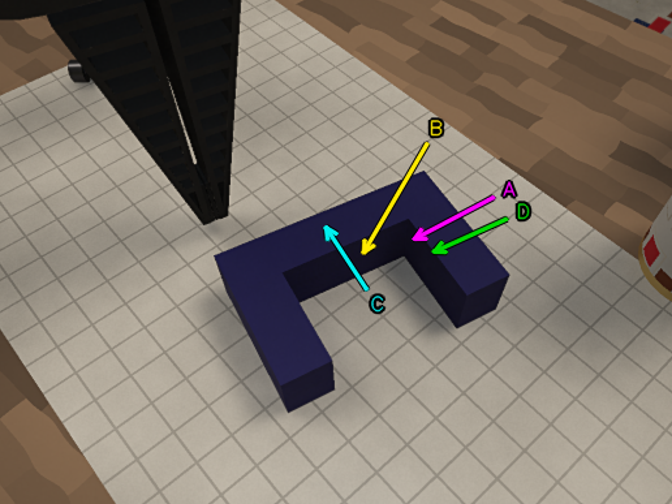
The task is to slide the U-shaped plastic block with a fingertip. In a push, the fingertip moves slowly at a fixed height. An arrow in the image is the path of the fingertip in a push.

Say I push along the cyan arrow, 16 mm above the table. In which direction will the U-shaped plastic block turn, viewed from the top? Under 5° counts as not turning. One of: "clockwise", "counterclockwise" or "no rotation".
no rotation
